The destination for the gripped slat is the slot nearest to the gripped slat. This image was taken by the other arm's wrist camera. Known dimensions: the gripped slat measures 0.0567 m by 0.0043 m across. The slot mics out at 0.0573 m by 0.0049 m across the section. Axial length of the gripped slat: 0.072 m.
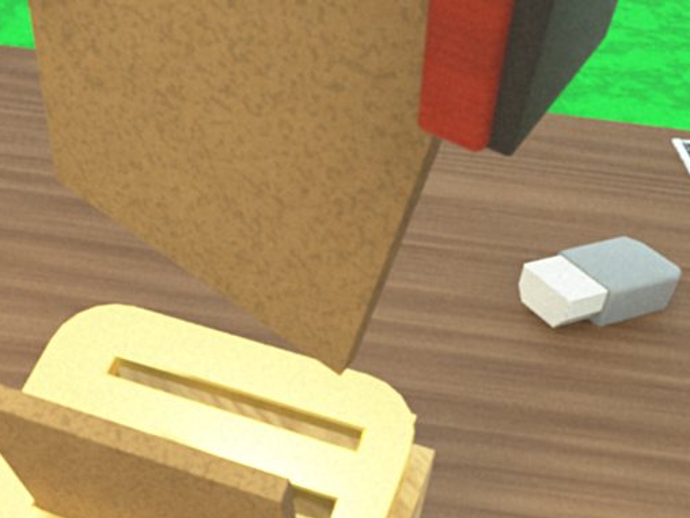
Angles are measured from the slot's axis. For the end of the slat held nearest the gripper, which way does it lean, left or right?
right
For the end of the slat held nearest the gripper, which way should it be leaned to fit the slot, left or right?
left
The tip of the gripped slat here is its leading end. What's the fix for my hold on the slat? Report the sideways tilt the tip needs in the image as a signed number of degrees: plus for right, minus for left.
9.5°
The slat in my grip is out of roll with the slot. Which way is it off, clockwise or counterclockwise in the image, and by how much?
Clockwise, by 14.0°.
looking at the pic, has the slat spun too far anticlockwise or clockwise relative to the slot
clockwise
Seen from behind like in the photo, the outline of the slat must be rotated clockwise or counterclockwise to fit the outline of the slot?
counterclockwise
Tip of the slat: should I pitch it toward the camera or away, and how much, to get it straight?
Toward, 6.9°
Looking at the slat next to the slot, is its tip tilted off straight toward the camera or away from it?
Its tip is tilted off away from the camera.
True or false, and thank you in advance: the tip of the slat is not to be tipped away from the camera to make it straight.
True
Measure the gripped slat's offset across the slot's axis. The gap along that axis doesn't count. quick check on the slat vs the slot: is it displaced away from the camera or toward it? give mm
toward the camera, 5 mm
